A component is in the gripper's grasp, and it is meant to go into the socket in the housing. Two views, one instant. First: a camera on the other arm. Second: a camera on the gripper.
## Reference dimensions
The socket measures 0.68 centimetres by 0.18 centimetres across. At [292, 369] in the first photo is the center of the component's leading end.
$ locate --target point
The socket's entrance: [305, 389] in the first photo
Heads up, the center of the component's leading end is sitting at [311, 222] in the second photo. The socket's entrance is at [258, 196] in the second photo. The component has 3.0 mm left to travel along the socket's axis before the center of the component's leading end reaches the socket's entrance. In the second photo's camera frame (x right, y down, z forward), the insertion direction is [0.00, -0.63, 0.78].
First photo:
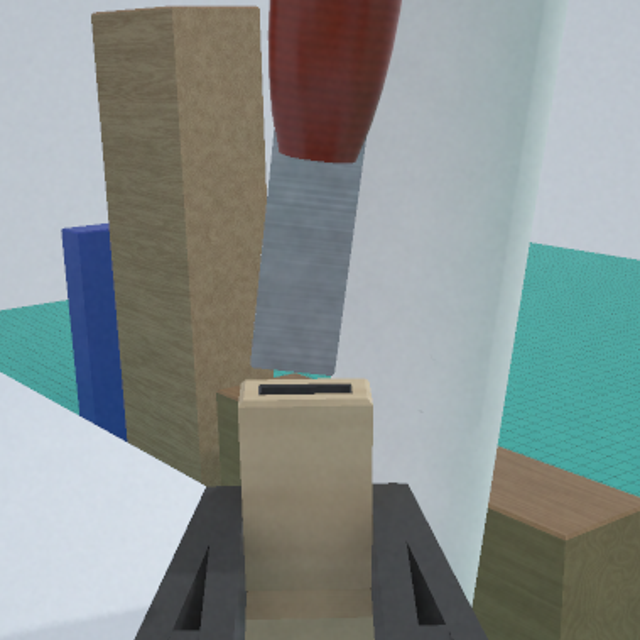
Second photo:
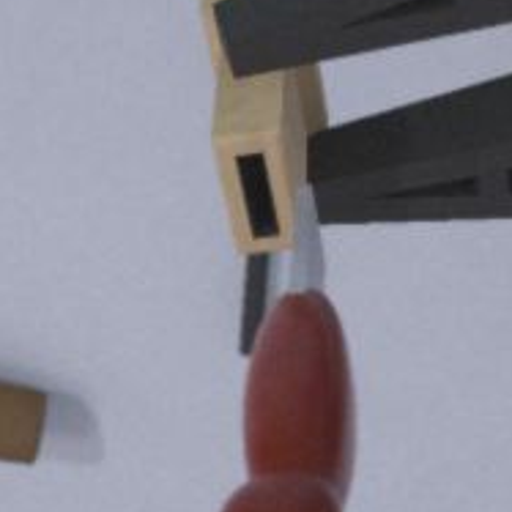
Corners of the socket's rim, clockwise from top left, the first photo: [260, 385], [349, 383], [350, 392], [260, 394]
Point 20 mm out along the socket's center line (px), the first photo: [300, 118]
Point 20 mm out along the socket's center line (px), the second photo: [247, 363]
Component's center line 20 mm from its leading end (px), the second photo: [303, 360]
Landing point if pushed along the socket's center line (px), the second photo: [311, 200]
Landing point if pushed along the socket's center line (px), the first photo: [293, 408]
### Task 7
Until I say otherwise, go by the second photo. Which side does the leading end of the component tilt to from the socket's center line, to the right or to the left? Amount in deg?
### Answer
1° right
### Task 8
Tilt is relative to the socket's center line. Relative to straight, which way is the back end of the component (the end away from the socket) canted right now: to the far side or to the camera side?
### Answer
Camera side
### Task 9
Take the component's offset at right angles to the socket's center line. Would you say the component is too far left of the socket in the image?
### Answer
No
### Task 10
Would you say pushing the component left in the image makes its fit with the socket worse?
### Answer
No
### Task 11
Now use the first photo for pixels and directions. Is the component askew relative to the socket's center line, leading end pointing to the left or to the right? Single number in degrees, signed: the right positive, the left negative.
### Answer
-8
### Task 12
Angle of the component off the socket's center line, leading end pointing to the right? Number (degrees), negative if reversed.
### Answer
-8
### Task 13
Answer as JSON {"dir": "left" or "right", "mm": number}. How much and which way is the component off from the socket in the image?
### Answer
{"dir": "left", "mm": 0.9}
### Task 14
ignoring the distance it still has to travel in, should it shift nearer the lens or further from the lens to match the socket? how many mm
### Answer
further from the lens, 3.8 mm
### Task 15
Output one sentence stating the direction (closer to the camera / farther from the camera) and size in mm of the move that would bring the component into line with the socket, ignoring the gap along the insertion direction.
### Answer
Move it 3.8 mm farther from the camera.
